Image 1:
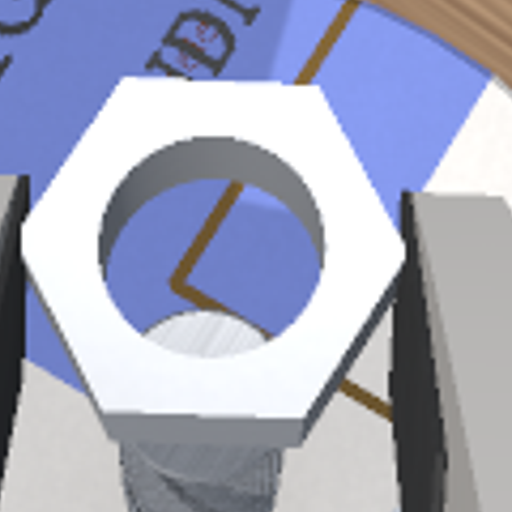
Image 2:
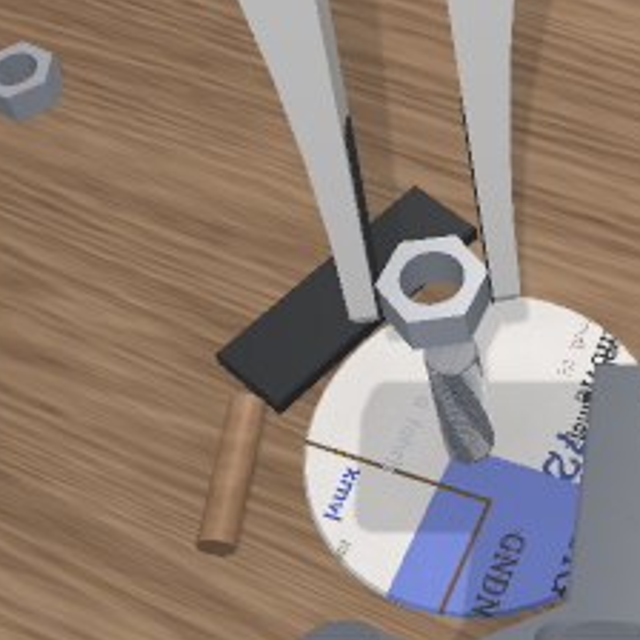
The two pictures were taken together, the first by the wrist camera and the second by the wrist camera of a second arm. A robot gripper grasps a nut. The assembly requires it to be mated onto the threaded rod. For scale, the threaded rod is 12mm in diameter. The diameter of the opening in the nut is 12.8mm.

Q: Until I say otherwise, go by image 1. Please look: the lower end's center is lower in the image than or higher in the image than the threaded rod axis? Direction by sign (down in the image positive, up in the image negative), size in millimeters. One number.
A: -2.7

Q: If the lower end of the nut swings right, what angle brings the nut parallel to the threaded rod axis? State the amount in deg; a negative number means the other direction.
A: -1

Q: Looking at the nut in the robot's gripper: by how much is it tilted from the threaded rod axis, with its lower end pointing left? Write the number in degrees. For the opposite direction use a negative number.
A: -1
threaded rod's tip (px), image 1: [202, 393]
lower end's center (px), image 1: [213, 284]
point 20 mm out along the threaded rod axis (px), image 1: [203, 332]
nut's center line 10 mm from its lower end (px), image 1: [212, 246]
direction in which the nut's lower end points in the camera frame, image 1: [-0.07, 0.32, 0.95]
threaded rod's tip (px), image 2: [450, 351]
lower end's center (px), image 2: [437, 307]
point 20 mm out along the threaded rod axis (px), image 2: [439, 298]
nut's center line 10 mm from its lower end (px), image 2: [431, 278]
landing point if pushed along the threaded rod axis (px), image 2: [449, 362]
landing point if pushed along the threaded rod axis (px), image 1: [212, 352]
